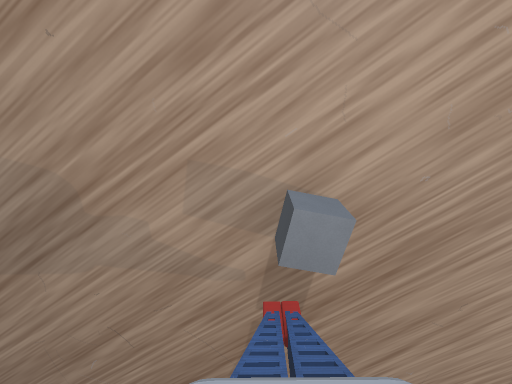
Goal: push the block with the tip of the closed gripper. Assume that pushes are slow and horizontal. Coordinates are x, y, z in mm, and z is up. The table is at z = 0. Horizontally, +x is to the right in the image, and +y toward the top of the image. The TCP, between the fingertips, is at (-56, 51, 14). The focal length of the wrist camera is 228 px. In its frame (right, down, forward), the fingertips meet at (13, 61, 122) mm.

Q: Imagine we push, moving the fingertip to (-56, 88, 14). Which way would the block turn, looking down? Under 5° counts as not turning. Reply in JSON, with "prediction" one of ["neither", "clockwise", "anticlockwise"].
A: {"prediction": "clockwise"}

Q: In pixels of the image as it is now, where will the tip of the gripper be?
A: (283, 245)

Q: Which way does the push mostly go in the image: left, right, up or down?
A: up

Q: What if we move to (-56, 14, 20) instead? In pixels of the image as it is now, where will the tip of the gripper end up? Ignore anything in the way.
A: (279, 363)
